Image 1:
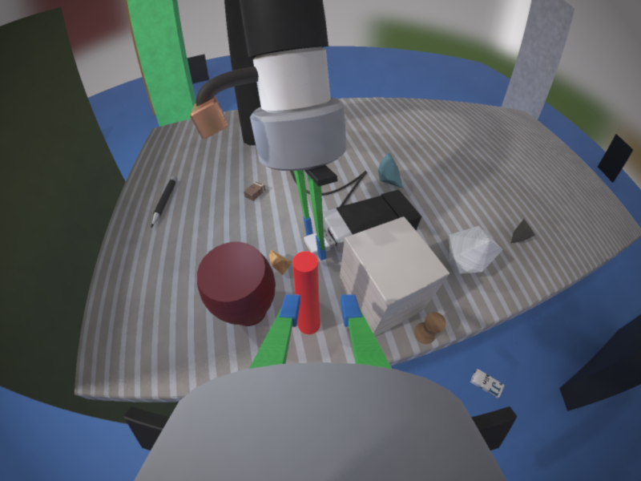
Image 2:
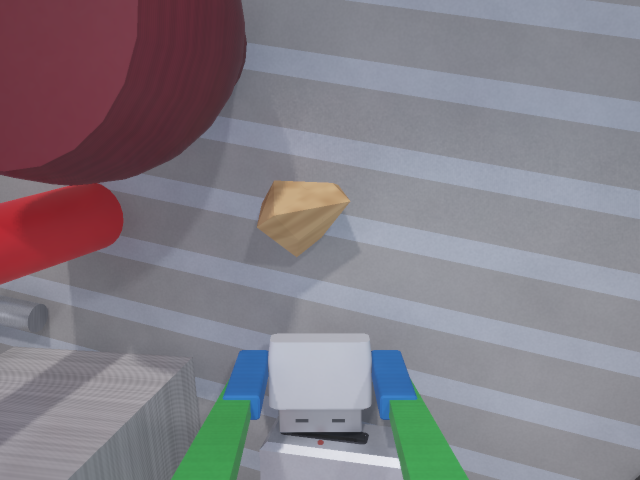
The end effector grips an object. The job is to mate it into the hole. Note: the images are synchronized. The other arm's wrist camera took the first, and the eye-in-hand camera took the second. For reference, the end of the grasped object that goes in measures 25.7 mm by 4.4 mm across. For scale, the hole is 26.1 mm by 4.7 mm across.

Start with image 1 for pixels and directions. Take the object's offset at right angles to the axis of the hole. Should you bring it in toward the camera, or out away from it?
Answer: Out away from it
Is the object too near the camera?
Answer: Yes
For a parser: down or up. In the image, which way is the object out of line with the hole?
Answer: down
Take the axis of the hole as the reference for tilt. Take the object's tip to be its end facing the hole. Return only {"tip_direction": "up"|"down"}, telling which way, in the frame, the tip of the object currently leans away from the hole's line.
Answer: {"tip_direction": "up"}
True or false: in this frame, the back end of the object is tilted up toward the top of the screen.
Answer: False
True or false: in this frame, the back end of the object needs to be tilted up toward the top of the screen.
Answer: True
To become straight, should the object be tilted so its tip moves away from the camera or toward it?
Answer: It should be tilted so its tip moves away from the camera.
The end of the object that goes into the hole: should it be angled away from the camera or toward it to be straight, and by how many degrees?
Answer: Away from the camera, 2°
